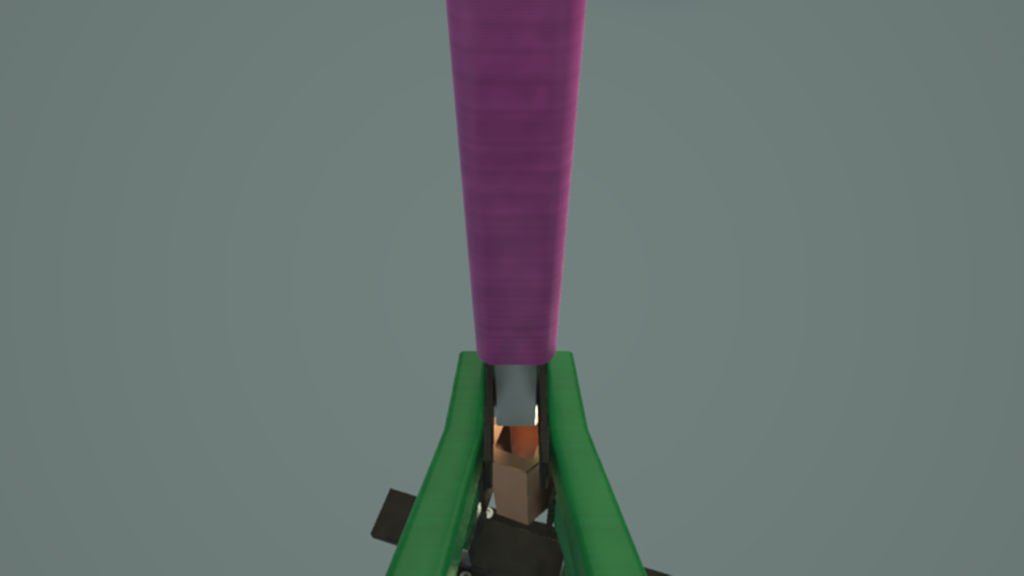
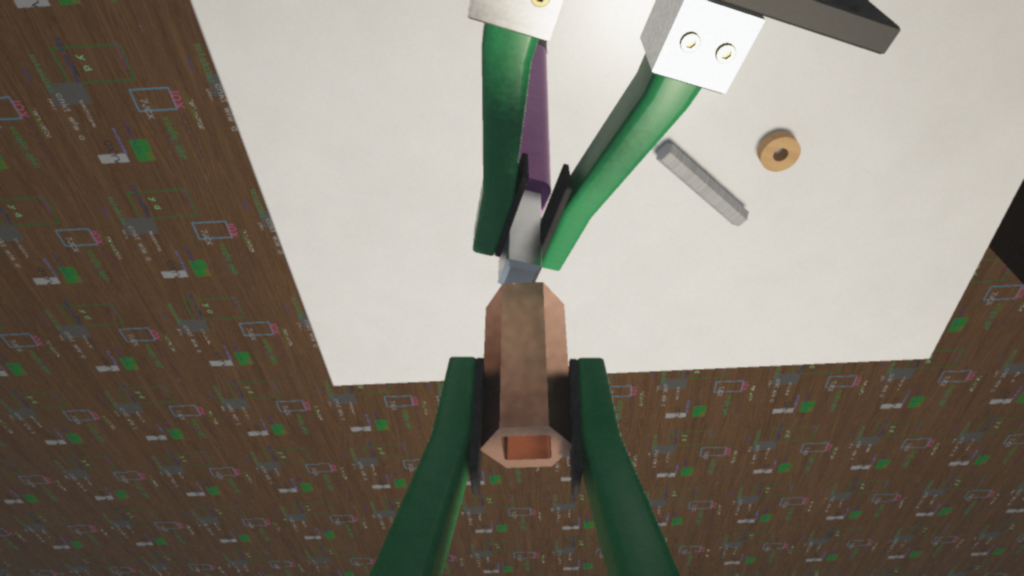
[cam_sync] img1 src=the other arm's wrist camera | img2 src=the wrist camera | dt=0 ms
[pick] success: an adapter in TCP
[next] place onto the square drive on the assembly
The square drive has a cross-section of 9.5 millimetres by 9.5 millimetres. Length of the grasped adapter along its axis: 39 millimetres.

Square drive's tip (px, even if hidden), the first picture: (516, 410)
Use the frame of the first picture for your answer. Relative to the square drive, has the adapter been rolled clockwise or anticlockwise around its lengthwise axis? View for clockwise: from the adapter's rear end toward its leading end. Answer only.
Anticlockwise
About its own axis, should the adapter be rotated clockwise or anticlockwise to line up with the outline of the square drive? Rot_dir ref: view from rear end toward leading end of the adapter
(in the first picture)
Clockwise
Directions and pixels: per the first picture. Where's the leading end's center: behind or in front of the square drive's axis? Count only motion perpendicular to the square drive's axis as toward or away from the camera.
In front
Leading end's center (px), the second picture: (524, 305)
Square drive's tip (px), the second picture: (519, 278)
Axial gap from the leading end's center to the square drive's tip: 10.4 mm
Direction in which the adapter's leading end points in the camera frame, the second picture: [0.00, -0.74, 0.68]
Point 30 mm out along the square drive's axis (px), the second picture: (517, 374)
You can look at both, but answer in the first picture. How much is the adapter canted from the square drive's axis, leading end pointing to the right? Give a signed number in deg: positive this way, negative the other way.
-1
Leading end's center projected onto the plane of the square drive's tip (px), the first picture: (520, 416)
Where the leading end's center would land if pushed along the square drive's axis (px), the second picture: (525, 274)
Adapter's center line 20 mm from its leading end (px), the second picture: (525, 372)
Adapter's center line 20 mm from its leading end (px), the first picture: (521, 467)
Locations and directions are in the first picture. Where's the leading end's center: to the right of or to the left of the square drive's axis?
Right
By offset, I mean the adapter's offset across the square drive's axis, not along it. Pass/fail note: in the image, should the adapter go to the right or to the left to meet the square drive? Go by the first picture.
To the left
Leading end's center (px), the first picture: (520, 436)
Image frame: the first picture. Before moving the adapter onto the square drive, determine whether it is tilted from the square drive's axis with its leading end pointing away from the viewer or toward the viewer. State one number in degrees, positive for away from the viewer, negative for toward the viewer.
-1
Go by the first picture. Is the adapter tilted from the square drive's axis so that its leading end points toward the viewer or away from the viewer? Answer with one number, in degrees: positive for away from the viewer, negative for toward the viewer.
-1
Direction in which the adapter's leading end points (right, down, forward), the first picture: [-0.02, -0.61, -0.79]
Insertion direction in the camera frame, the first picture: [0.00, -0.62, -0.78]
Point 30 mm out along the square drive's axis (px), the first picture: (516, 462)
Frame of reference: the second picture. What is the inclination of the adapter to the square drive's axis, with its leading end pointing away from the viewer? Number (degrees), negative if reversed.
-1
